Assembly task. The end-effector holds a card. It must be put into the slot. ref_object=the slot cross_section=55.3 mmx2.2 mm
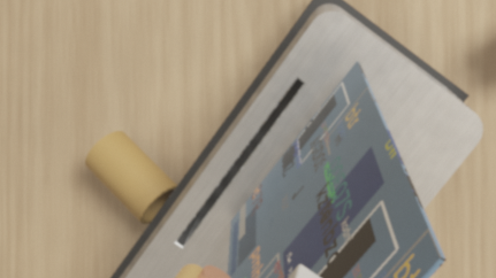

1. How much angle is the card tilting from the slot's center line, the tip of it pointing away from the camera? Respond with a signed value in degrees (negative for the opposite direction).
-9

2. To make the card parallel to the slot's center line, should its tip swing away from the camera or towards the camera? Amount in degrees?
Away, 9 deg

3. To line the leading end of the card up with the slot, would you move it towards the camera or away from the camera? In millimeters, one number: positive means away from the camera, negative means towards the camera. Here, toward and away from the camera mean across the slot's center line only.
10

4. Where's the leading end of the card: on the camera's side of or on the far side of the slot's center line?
Camera's side
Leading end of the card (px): (292, 144)
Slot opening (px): (238, 165)
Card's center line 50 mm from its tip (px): (304, 253)
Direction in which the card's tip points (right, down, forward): [-0.07, -0.40, 0.91]
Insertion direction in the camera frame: [0.00, -0.23, 0.97]
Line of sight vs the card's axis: 24 deg
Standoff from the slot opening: 5 mm
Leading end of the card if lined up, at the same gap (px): (236, 169)
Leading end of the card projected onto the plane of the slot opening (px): (293, 140)
